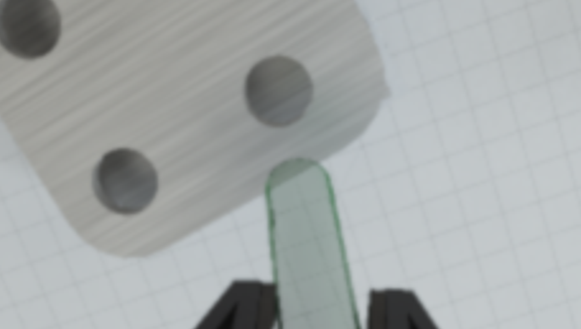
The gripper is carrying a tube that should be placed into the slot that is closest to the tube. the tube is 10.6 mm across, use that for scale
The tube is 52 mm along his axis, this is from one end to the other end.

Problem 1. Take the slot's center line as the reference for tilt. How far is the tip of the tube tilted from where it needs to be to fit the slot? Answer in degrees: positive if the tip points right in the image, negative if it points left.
-6°
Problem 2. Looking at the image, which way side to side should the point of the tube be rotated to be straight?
Right
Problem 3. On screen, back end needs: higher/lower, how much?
Higher, 13°
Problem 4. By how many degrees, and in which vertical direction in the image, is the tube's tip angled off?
13° up
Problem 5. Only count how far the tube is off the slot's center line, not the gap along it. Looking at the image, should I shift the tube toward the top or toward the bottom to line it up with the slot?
Shift it toward the top of the image.
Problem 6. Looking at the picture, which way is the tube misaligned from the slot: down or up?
Down
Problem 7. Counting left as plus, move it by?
5 mm
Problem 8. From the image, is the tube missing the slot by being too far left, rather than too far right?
No
